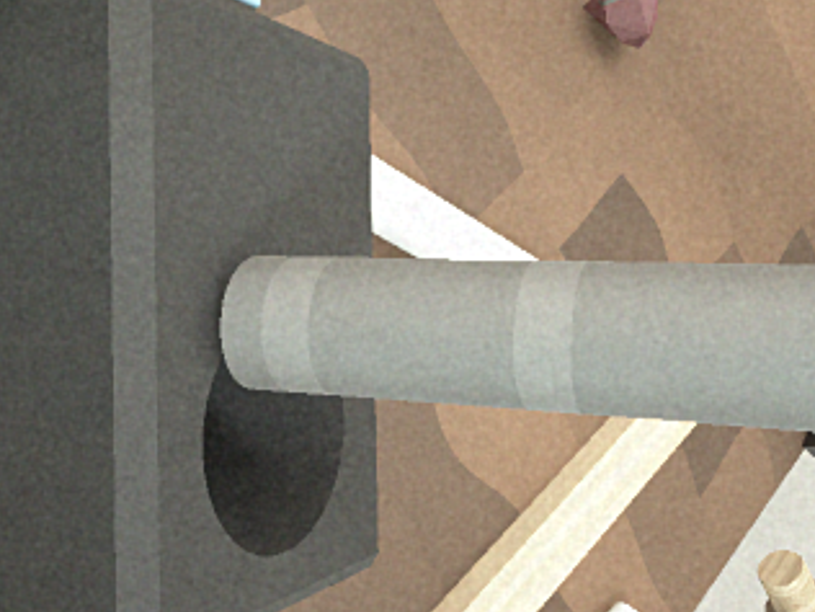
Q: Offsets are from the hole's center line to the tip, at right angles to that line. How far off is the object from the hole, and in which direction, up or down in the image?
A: 5.7 mm up
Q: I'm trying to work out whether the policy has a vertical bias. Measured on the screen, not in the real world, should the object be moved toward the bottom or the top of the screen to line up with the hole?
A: Bottom
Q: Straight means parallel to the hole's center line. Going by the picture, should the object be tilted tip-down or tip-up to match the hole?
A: tip-down
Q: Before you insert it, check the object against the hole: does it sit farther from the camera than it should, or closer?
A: Closer
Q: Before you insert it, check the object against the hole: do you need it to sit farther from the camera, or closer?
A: Farther
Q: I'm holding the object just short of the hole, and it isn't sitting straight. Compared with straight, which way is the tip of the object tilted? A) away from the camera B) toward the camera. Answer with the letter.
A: B
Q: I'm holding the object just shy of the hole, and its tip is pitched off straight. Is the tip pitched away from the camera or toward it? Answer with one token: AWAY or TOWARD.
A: TOWARD
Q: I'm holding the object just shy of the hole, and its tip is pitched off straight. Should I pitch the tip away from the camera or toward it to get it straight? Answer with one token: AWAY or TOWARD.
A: AWAY
